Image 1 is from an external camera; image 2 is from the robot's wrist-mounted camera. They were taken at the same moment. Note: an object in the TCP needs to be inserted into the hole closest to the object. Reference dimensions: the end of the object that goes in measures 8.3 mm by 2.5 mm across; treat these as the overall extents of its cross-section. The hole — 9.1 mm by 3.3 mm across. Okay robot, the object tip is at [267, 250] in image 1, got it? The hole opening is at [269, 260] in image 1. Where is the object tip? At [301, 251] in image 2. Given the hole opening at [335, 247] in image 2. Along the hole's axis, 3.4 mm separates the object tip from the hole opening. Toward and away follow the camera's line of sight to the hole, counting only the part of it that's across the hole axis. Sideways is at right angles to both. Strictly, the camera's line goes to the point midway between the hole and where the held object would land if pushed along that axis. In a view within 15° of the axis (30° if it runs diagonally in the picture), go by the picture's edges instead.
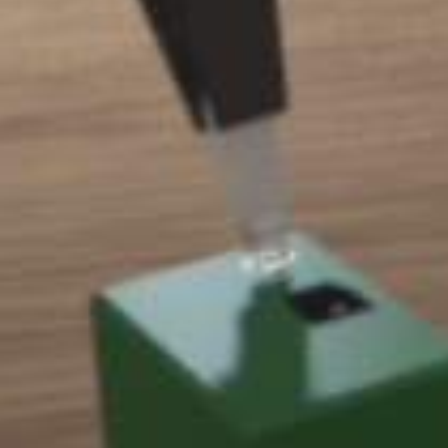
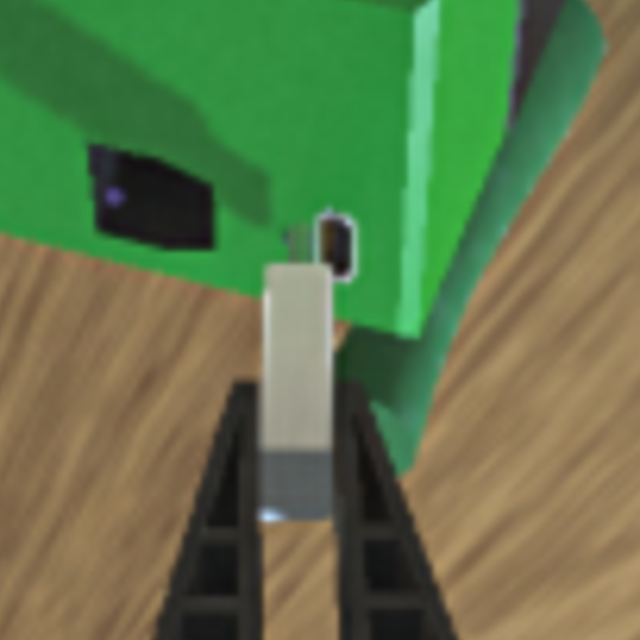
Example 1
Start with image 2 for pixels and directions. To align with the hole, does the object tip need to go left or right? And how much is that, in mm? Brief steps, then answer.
Tip at [301, 251], hole at [335, 247]
Gap along the axis ≈ 3.4 mm
Pushed straight in, it lands at [312, 230]
Its miss has a component of 28.4 px left
Scale that way ≈ 9.66 px/mm
Offset = 28.4 / 9.66 = 2.9 mm
=> Right, 2.9 mm
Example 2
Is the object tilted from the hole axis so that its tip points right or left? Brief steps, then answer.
Tip at [301, 251]
30 mm back along its center line: [296, 481]
If it were straight, that would be at [190, 467]
The difference has a component of 100.2 px right
At about 11.09 px/mm, that's 100.2 / 11.09 = 9.0 mm
Its tail end leans asin(9.0 / 30) = 17° that way, so its tip points left
=> Left
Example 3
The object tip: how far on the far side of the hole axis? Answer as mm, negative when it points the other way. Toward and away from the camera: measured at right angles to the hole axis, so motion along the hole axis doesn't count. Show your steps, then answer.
Image 2: tip at [301, 251], hole at [335, 247]
Image 1: tip at [267, 250], hole at [269, 260]
Let g be the gap along the axis, d the offset away from image 2's camera, and s the offset to the right in image 2
s ≈ -2.9 mm
In image 2 it looks 1.9 mm out along the axis: 0.72 g + 0.69 d + 0.01 s = 1.9
In image 1 it looks -0.2 mm across the axis (right is positive): 0.99 d - 0.15 s = -0.2
Solving: g = 3.3 mm, d = -0.6 mm
=> -0.6
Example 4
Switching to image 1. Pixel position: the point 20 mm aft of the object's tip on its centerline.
[244, 143]
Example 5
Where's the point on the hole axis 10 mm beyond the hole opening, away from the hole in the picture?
[266, 210]
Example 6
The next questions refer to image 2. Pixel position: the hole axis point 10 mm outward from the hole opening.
[303, 312]
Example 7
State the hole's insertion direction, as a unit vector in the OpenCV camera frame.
[0.28, -0.67, 0.68]
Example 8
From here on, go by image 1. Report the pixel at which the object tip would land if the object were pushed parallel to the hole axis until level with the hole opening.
[268, 267]
